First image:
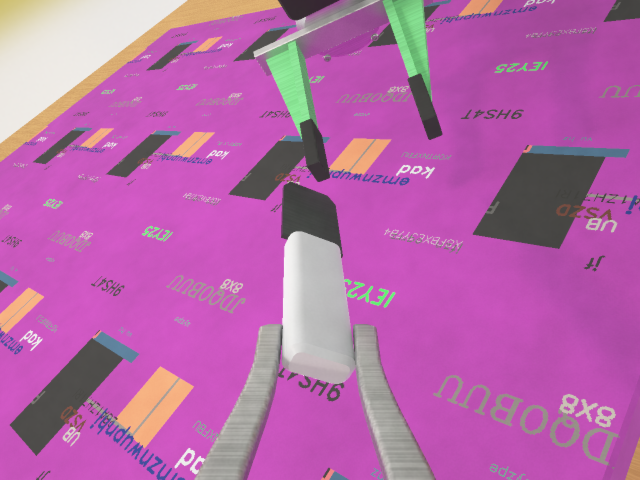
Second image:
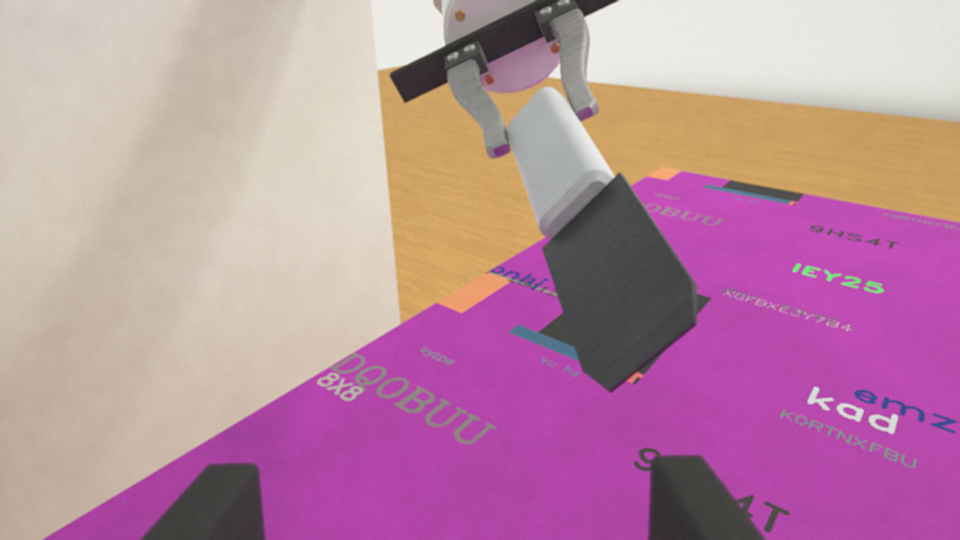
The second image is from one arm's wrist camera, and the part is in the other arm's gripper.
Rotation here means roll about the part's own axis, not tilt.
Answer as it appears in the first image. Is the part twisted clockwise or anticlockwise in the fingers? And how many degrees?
clockwise, 25°
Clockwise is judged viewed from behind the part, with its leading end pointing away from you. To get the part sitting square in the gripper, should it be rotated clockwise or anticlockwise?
anticlockwise
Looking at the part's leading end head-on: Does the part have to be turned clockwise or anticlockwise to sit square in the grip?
clockwise
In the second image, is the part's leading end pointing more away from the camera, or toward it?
toward
